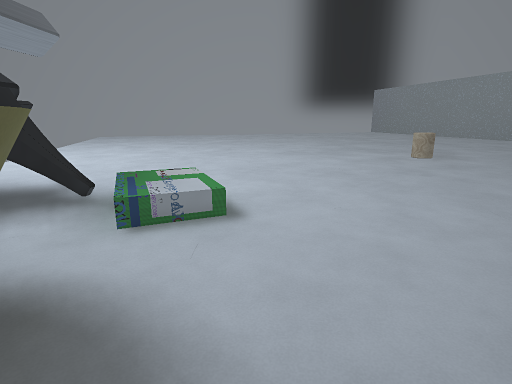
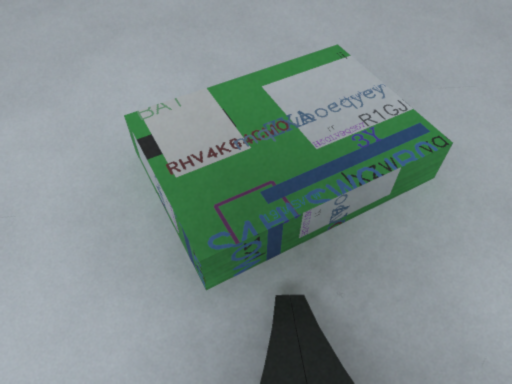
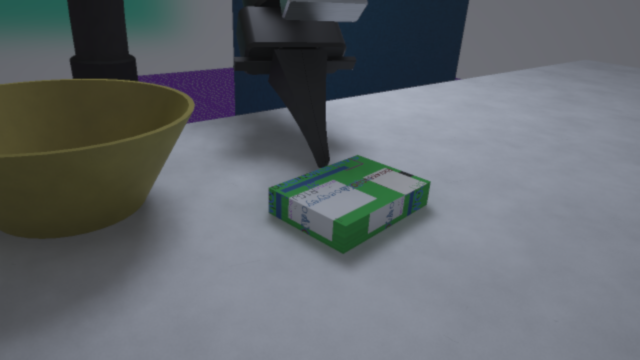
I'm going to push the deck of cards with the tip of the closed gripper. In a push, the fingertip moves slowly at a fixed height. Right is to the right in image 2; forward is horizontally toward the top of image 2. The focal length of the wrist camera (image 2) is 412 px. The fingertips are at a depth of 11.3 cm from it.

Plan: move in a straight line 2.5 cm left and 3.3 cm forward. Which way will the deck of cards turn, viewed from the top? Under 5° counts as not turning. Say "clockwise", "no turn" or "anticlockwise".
clockwise
